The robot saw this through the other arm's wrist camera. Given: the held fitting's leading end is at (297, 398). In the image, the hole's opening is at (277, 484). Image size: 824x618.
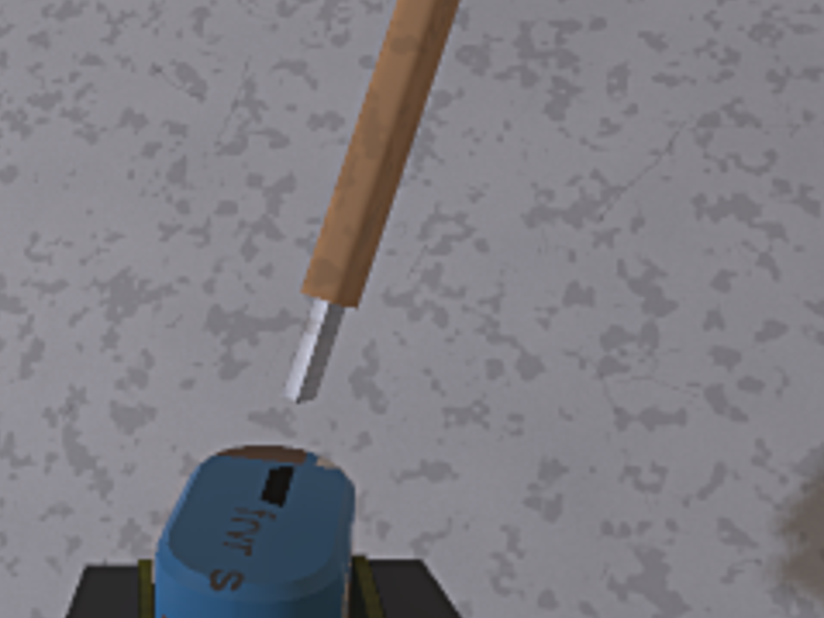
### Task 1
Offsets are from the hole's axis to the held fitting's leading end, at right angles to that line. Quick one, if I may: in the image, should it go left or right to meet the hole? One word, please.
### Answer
left
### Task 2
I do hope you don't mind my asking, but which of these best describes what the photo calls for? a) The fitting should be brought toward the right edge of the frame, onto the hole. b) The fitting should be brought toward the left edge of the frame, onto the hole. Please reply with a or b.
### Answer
b
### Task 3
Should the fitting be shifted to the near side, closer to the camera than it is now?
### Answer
Yes
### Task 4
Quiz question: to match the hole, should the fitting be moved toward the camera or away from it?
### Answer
Toward it
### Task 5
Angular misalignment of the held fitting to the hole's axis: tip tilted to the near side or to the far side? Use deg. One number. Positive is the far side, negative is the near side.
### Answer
-14
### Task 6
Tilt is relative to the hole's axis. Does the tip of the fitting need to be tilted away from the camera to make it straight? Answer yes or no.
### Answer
yes
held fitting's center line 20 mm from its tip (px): (360, 209)
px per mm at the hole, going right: 10.3
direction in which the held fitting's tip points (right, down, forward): [-0.32, 0.95, -0.01]
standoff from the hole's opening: 6.8 mm
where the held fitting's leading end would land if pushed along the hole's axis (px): (295, 461)
